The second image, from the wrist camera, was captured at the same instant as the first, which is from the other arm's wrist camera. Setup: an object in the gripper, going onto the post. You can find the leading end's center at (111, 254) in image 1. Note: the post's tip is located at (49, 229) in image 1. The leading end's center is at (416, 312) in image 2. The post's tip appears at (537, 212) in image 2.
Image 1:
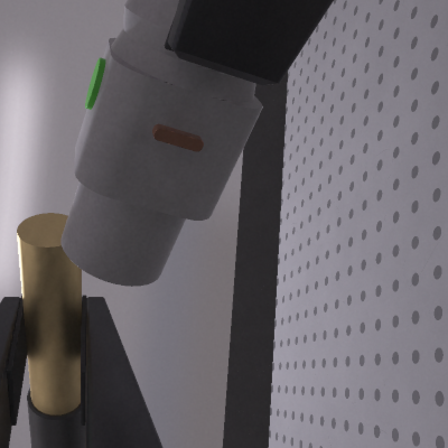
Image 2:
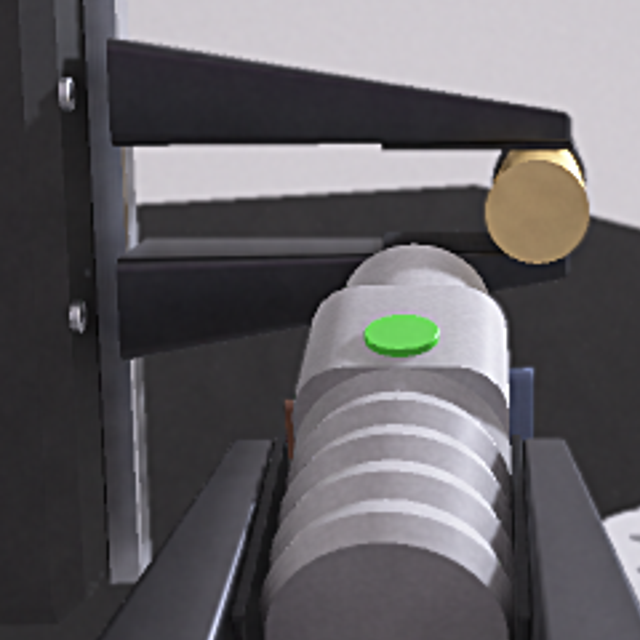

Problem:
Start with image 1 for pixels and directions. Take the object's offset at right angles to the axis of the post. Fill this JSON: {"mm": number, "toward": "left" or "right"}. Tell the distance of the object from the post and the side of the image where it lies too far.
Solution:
{"mm": 13.6, "toward": "right"}
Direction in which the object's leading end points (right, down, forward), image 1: [-0.29, 0.82, 0.50]
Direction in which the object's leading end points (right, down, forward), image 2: [0.02, -0.45, 0.89]
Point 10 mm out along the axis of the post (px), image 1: (47, 191)
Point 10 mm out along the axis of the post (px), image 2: (536, 219)
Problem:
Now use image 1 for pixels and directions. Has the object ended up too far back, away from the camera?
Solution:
No
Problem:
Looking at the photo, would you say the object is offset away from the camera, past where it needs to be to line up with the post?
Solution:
No
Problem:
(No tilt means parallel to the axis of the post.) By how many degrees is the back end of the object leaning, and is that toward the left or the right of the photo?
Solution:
17°, toward the right.
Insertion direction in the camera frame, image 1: [0.00, 0.83, 0.56]
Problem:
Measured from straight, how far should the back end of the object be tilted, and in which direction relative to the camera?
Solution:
2°, toward the camera
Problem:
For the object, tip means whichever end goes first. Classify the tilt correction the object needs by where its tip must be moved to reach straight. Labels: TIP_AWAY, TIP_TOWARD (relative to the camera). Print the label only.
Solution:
TIP_AWAY
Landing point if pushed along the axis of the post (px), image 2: (419, 306)
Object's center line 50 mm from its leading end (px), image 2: (397, 520)
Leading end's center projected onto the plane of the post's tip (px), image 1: (111, 273)
